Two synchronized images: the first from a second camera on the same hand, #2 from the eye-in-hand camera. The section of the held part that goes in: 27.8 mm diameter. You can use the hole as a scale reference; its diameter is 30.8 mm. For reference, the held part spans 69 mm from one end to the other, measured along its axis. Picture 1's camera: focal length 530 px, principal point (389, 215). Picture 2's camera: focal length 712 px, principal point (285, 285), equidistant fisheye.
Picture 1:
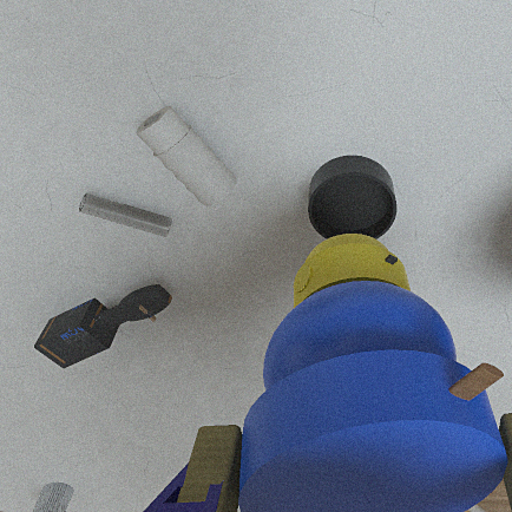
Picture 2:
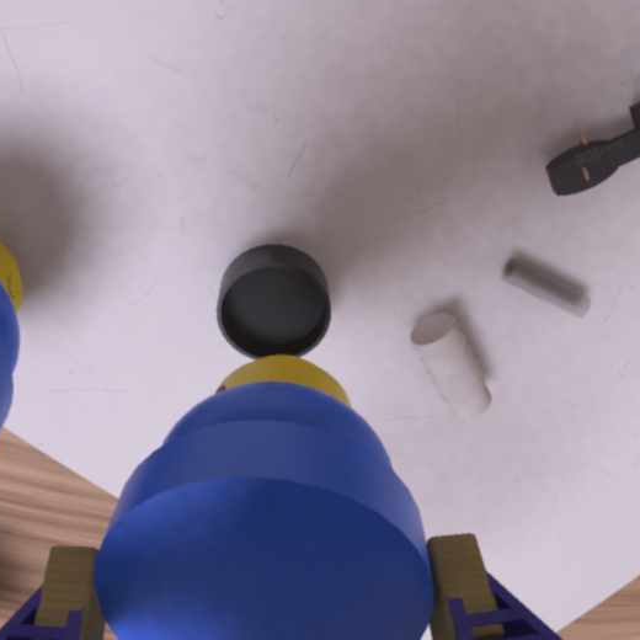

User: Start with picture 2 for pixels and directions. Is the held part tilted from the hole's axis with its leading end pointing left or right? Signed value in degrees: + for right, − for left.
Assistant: 3
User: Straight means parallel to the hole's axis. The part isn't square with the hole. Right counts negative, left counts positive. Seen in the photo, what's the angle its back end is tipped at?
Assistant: 3°
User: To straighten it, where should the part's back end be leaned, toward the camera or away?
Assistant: It should be leaned away from the camera.
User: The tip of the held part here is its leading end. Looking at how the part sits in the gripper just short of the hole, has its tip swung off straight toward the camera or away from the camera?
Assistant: Its tip has swung 5° away from the camera.
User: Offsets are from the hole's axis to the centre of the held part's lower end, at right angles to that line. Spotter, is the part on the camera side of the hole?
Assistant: No
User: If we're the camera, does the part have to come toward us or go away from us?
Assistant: toward us
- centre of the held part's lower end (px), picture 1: (348, 264)
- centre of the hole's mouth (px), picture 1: (352, 210)
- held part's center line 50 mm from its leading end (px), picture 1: (367, 411)
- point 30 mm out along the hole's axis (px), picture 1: (356, 262)
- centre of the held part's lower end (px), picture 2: (283, 401)
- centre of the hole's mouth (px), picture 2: (273, 314)
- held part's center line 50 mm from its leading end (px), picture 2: (268, 537)
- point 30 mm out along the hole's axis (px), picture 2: (272, 373)
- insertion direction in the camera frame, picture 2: [-0.01, -0.46, 0.89]
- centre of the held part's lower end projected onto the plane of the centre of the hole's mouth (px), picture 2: (282, 327)
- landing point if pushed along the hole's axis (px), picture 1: (345, 201)
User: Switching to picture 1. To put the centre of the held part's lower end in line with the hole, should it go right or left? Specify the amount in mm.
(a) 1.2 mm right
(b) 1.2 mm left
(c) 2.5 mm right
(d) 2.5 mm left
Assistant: c
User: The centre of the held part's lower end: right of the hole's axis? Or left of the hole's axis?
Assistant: left
